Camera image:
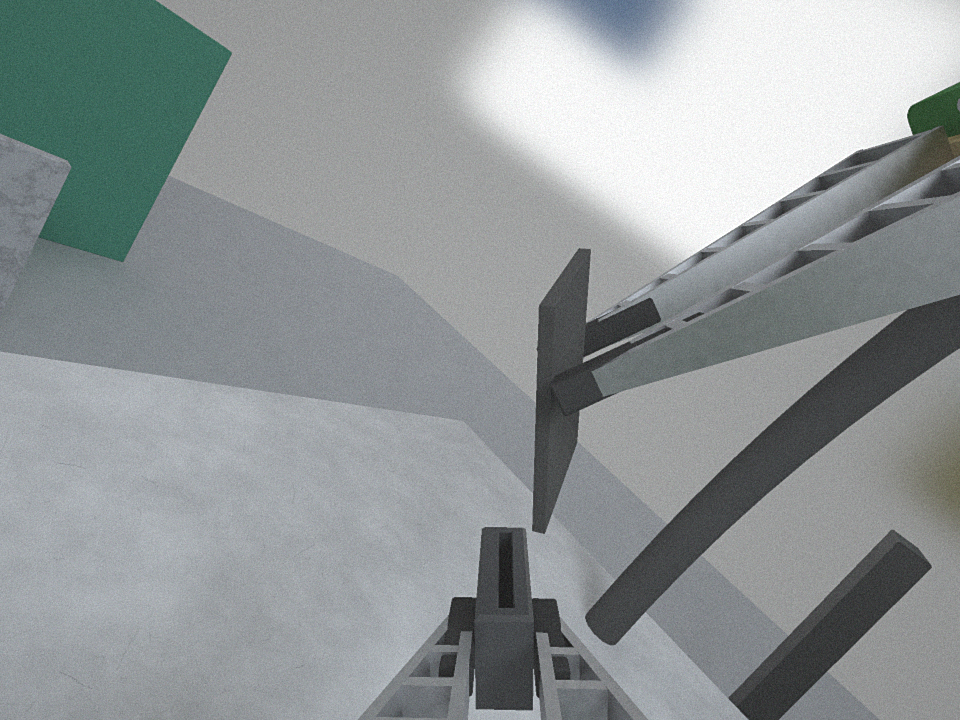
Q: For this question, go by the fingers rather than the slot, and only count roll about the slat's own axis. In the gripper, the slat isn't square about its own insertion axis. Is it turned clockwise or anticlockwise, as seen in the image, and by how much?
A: clockwise, 18°

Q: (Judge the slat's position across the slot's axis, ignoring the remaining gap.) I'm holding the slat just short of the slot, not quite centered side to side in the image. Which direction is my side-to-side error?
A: Rightward.

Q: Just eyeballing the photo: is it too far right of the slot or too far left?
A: It's too far right.

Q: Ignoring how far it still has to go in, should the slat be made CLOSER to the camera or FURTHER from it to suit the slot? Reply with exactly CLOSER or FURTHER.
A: FURTHER

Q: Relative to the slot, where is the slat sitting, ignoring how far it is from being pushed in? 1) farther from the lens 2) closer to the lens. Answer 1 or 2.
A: 2

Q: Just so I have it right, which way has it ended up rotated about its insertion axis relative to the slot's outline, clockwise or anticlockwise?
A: Clockwise

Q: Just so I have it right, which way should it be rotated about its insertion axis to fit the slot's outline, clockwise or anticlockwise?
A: Anticlockwise

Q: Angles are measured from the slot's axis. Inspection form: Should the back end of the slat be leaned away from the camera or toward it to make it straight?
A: The back end should be leaned 17° away from the camera.

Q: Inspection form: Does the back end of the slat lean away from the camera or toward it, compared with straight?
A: The back end leans 17° toward the camera.
